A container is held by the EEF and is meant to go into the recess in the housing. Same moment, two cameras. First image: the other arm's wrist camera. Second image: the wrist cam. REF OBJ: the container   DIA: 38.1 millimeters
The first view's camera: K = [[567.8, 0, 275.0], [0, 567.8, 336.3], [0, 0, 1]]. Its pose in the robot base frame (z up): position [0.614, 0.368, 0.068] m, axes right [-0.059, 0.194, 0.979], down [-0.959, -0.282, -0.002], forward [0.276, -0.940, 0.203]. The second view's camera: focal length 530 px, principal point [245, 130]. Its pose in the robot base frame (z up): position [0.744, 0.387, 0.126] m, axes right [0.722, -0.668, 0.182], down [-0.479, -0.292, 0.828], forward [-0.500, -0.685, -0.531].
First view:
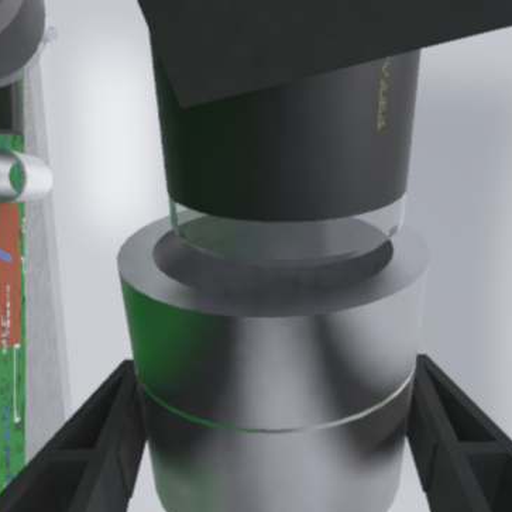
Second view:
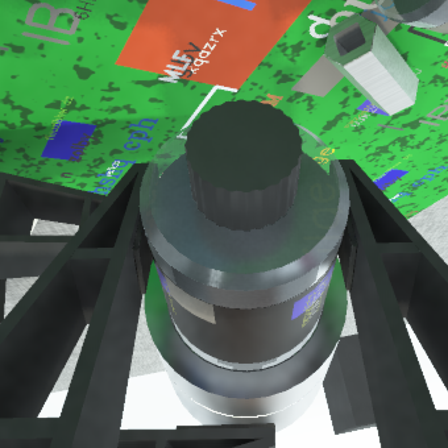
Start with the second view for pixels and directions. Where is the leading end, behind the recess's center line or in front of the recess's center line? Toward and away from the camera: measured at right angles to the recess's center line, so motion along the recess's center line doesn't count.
In front
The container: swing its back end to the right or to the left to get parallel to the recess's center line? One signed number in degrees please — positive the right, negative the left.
-0.1
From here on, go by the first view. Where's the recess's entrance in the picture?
[272, 244]
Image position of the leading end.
[286, 225]
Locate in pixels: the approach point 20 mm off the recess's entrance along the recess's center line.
[270, 120]
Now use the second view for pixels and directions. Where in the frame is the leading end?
[245, 292]
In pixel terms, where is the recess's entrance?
[245, 288]
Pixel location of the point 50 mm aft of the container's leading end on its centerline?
[244, 179]
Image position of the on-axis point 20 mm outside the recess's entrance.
[245, 252]
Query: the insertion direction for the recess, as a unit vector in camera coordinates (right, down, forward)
[0.01, 0.63, 0.77]
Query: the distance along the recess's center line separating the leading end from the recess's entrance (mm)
3.2 mm
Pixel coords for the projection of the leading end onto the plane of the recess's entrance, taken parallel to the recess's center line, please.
[245, 297]
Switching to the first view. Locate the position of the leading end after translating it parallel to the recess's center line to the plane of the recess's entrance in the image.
[286, 243]
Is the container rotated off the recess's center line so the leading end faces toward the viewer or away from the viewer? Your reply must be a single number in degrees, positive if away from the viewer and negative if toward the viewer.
-0.1
